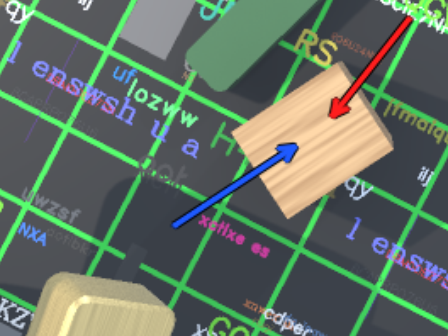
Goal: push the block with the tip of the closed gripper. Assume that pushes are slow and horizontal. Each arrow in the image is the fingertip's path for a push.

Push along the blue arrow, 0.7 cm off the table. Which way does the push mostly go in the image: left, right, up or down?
right

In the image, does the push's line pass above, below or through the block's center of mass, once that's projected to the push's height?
Through it

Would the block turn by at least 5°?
No
